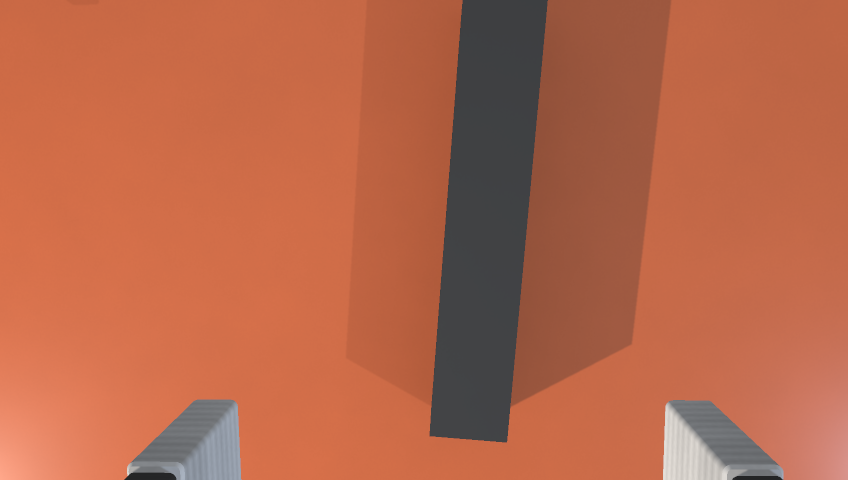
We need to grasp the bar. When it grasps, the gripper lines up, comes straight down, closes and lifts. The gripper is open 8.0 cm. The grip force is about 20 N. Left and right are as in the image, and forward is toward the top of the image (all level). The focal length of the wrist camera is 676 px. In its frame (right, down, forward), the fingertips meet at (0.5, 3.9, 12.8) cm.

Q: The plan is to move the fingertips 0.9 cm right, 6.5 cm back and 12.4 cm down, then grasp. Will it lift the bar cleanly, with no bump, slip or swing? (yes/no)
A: no
